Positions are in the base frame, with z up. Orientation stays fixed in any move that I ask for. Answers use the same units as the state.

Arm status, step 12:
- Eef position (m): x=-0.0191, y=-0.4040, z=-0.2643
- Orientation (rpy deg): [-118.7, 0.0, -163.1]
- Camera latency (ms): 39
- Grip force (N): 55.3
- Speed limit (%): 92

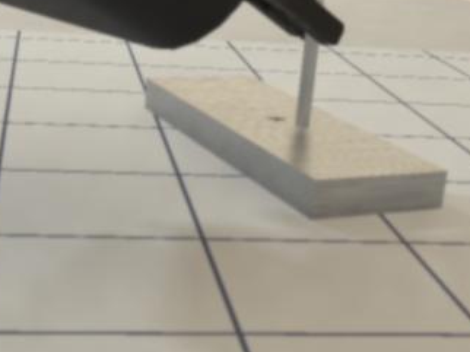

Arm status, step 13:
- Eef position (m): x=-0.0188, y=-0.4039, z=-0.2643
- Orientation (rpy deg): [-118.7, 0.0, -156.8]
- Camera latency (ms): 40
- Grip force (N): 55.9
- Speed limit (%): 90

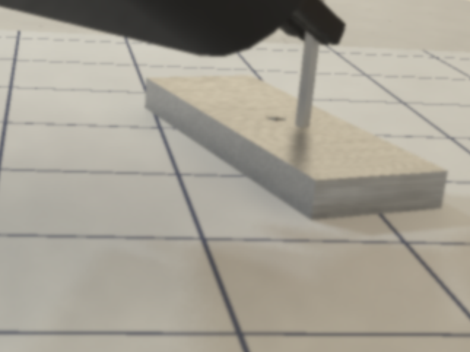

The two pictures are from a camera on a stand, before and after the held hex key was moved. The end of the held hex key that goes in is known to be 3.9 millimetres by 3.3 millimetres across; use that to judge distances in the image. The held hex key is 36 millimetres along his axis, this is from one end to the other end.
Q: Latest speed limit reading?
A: 90%
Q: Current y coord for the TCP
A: -0.4039 m
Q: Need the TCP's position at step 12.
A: x=-0.0191, y=-0.4040, z=-0.2643
